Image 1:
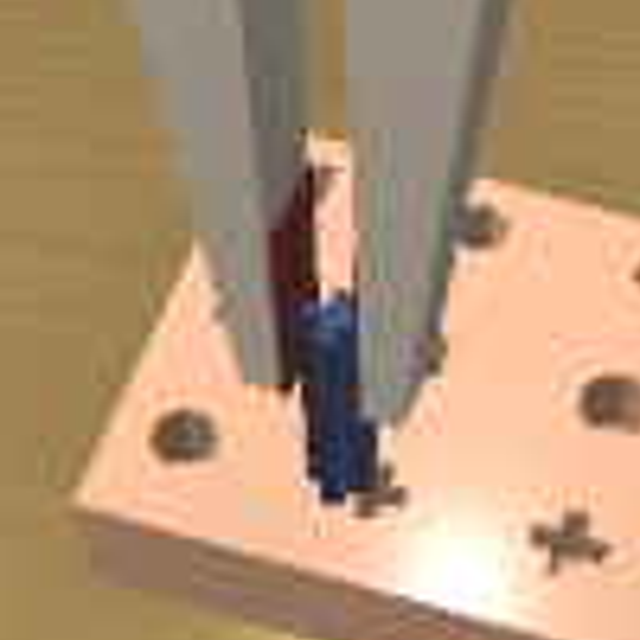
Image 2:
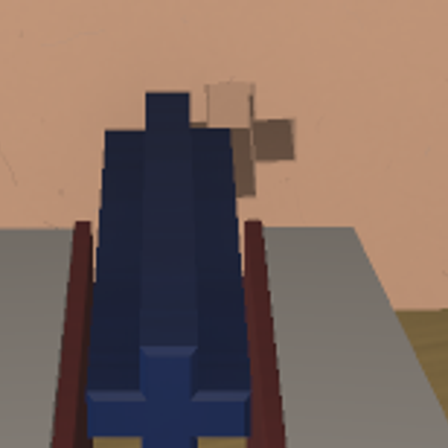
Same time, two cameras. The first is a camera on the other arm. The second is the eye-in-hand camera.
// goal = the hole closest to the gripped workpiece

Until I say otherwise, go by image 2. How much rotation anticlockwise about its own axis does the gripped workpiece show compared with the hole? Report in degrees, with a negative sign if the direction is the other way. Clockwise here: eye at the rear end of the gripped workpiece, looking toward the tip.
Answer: -2
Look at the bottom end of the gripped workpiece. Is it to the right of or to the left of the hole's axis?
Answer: Left
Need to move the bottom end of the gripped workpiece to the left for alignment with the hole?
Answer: No
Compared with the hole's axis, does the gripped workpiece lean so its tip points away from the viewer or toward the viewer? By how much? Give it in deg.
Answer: 0°
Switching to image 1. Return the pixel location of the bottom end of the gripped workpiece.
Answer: (342, 480)
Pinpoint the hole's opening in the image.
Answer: (374, 490)
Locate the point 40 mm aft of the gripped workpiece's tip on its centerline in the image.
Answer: (335, 320)
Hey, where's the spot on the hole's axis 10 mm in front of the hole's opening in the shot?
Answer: (373, 454)
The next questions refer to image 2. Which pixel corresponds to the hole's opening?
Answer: (232, 142)
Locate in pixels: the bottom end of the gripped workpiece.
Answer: (167, 145)
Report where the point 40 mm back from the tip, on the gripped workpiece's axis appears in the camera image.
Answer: (169, 410)
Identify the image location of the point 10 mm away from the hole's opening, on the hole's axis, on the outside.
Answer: (236, 196)
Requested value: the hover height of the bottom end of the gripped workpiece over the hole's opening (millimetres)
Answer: 0 mm
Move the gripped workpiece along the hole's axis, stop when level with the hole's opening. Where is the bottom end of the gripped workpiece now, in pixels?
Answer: (167, 144)
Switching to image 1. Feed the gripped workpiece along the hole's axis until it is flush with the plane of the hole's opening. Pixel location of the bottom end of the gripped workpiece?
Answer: (342, 481)
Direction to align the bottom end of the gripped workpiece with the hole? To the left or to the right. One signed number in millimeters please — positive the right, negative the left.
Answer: 5
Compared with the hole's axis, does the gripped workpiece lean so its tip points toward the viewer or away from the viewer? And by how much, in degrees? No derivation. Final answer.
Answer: 0°
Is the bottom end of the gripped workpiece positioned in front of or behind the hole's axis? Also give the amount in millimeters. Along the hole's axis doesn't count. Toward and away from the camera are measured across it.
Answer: Behind, 2 mm
